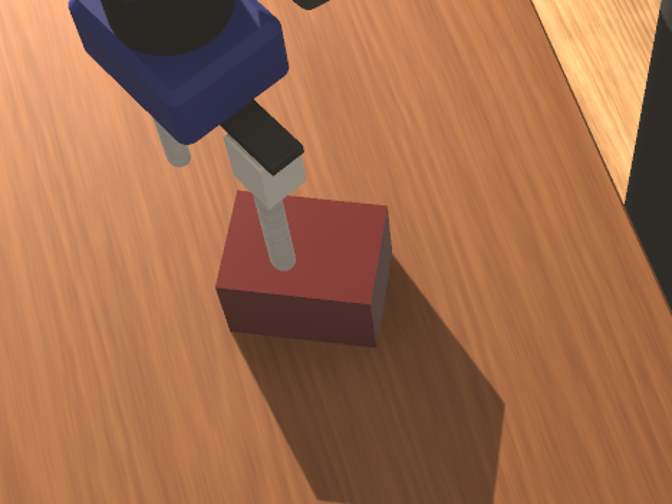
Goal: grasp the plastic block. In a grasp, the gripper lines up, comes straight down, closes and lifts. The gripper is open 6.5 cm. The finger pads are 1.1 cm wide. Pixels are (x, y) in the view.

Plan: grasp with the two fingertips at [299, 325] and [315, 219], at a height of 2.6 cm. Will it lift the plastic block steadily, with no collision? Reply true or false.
true
